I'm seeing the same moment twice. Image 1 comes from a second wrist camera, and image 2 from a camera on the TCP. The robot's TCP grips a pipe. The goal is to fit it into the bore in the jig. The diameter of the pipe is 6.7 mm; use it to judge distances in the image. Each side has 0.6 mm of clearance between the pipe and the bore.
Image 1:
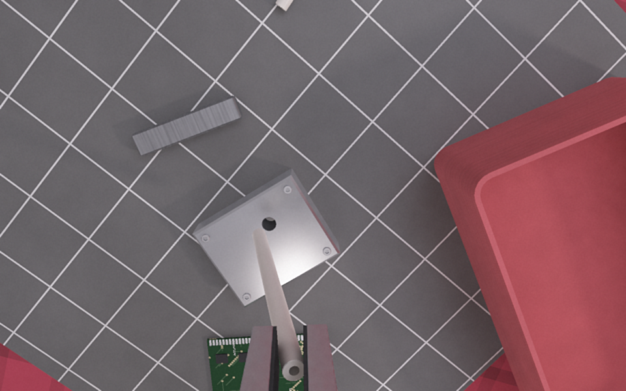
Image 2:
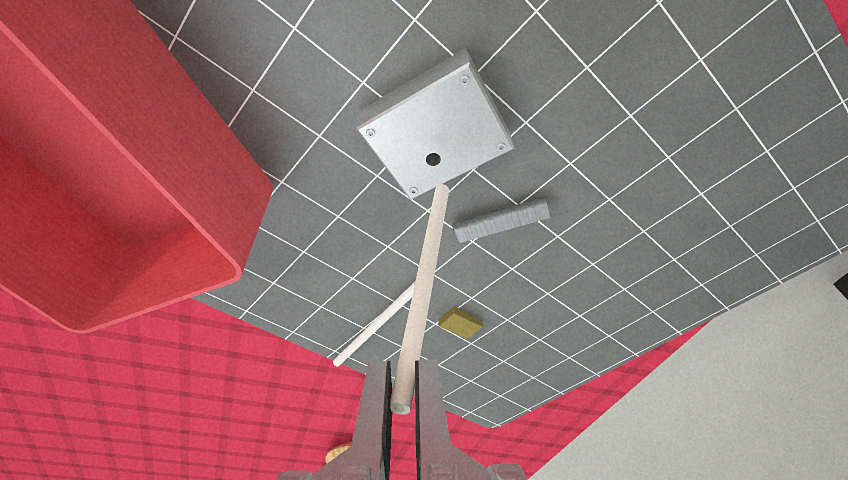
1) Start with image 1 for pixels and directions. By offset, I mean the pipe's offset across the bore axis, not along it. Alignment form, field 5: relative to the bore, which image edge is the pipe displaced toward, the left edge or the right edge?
Left edge

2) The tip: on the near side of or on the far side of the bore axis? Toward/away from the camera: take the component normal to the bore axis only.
near side

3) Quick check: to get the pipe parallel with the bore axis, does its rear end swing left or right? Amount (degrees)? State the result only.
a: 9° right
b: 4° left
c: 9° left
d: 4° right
c

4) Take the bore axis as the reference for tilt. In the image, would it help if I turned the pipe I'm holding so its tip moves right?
Yes
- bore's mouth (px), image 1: (269, 224)
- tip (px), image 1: (258, 234)
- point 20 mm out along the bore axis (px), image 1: (266, 236)
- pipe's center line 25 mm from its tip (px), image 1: (263, 253)
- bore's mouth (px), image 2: (433, 159)
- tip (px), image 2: (442, 189)
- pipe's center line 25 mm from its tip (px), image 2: (435, 222)
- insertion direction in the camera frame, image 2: [-0.02, -0.66, 0.75]
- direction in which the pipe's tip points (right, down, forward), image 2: [0.14, -0.65, 0.75]
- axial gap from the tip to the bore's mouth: 24 mm
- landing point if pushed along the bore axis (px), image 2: (439, 163)
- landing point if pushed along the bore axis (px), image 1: (262, 220)

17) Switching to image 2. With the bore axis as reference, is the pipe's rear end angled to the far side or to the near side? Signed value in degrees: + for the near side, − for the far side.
1

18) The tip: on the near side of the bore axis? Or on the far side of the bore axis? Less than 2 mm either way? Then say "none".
far side
